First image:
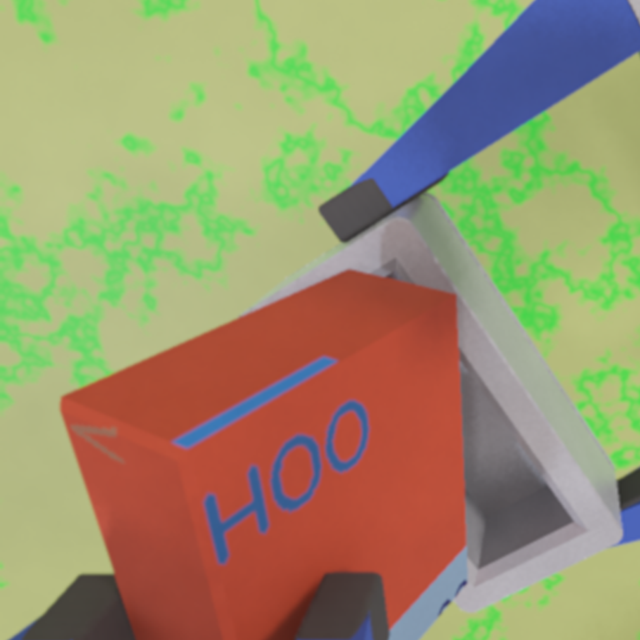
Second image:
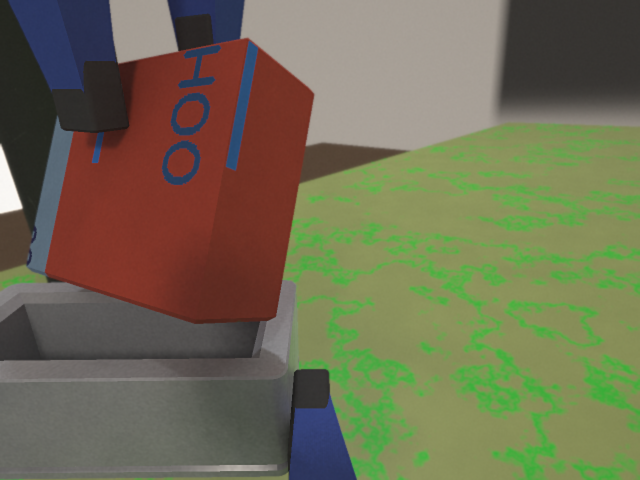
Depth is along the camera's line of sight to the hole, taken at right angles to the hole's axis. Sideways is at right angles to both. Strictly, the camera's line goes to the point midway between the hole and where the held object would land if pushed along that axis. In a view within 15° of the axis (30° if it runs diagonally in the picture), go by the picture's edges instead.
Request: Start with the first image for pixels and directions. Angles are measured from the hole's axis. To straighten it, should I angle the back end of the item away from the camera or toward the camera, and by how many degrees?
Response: Toward the camera, 14.0 degrees

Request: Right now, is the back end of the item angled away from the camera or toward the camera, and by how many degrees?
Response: Away from the camera, 14.0 degrees

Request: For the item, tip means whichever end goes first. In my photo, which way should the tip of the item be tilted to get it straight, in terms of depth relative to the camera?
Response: Away from the camera

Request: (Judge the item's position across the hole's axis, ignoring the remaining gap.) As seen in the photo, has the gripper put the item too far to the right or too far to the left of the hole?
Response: It has put it too far to the left.

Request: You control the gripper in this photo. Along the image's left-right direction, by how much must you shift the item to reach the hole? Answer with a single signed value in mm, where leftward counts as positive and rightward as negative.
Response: -4 mm

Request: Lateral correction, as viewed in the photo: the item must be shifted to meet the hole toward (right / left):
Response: Right

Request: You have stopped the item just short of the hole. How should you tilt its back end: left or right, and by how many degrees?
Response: Right, 23.3°

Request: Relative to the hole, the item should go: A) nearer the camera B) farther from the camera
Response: B

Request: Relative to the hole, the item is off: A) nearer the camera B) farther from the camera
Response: A

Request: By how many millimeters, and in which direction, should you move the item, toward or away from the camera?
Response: 3 mm away from the camera

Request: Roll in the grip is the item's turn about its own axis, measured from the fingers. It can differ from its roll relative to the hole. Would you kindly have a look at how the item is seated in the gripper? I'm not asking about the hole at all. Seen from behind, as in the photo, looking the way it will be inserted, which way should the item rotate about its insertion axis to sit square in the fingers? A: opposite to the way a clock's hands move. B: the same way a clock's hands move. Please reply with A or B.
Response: A

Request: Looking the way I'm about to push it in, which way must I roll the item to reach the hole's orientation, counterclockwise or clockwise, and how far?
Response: Counterclockwise, 33.9°.
